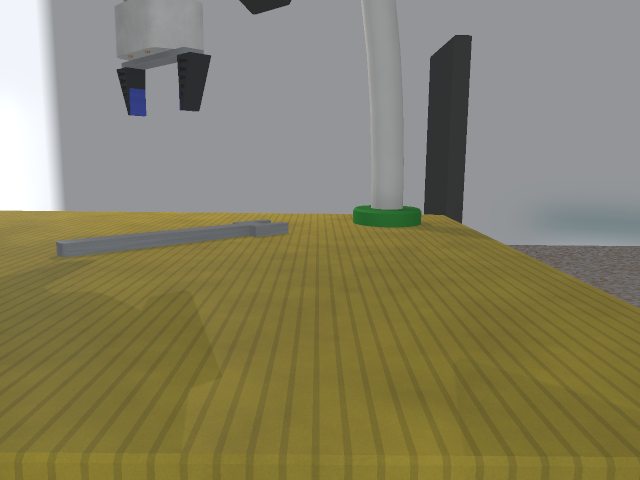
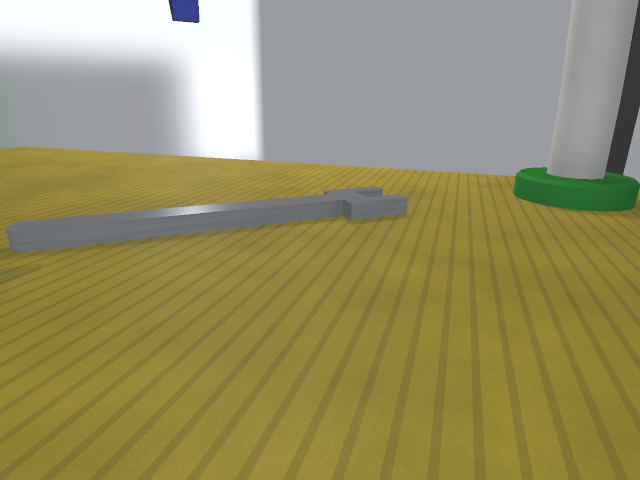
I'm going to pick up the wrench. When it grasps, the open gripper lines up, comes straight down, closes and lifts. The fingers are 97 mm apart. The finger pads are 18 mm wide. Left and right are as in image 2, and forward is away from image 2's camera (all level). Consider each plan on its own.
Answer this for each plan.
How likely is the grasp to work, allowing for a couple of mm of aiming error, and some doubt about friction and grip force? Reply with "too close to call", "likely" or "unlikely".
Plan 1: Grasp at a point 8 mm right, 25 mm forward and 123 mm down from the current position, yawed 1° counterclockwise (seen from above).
unlikely
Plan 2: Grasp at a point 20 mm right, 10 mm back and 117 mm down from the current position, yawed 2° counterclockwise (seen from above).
too close to call
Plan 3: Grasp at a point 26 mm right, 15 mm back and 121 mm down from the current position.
likely
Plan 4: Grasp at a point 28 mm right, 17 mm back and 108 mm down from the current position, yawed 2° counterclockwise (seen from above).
unlikely
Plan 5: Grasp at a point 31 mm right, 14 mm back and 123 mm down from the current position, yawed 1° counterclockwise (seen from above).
likely
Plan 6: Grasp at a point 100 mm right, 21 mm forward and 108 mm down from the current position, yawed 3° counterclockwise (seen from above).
unlikely
